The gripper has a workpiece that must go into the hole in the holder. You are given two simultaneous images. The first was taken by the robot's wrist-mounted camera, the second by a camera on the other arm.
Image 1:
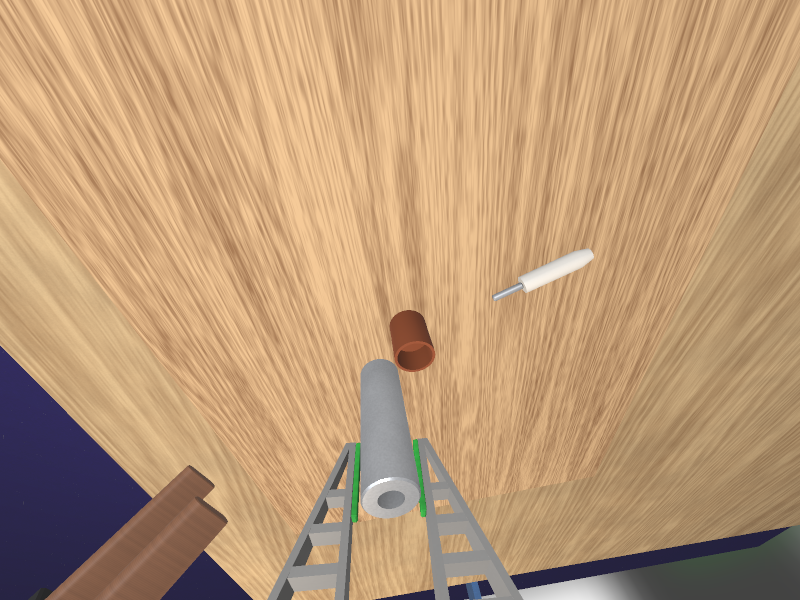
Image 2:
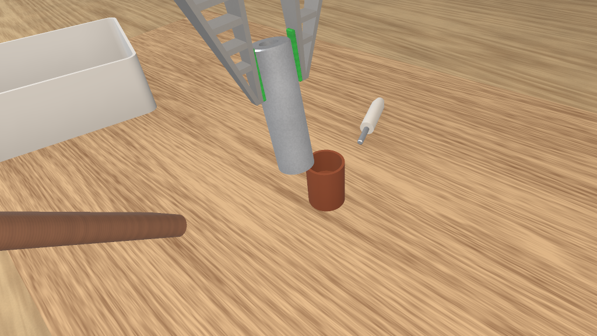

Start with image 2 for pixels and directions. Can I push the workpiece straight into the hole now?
Not yet. Swing the workpiece's rear end 6° to the right and 7° toward the viewer, pivoting on its tip. Shift the workpiece 15 mm to the right and 12 mm away from the viewer. Then guide it straight in.
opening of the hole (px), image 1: [415, 357]
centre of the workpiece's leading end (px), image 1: [379, 374]
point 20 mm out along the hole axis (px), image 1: [421, 386]
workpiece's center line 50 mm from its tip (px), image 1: [387, 464]
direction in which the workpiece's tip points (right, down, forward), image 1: [-0.12, -0.40, 0.91]
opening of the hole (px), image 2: [324, 161]
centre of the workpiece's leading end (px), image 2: [296, 164]
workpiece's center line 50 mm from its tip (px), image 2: [274, 70]
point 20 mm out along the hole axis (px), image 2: [323, 132]
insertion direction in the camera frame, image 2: [0.09, 0.75, 0.65]
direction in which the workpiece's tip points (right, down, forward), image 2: [0.19, 0.82, 0.54]
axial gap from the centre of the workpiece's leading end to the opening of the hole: 10 mm
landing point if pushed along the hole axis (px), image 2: [298, 178]
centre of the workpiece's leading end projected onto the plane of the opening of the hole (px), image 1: [378, 360]
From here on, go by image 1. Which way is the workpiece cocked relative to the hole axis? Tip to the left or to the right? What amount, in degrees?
left, 1°
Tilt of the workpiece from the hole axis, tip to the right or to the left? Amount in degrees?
left, 1°
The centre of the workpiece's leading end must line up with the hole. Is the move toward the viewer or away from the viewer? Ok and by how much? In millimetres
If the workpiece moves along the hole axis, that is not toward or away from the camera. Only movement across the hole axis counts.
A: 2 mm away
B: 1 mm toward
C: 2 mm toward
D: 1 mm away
A
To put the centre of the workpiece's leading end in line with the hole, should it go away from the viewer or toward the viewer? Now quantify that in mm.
away, 2 mm
